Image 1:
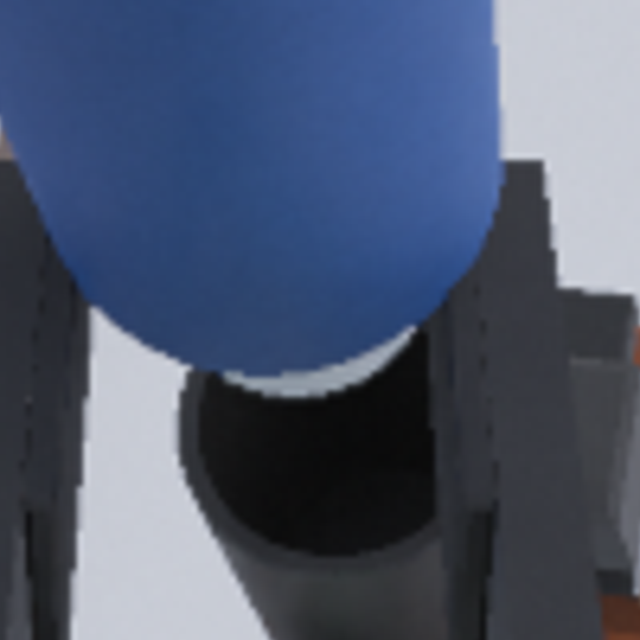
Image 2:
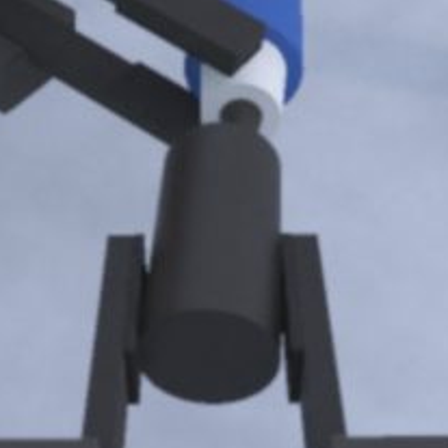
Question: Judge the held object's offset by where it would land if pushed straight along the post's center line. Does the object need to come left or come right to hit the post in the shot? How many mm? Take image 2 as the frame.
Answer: Right, 2.6 mm
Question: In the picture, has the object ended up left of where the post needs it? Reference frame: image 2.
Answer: Yes
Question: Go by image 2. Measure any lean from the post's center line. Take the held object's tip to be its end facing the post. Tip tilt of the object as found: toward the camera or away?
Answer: As found, the tip is tilted 2° away from the camera.
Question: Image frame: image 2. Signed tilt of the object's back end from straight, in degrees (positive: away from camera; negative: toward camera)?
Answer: -2°
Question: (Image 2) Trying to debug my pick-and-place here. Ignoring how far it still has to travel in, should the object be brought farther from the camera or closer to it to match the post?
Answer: Farther
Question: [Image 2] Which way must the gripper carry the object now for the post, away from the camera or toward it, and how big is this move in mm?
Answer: Away from the camera, 1.3 mm.
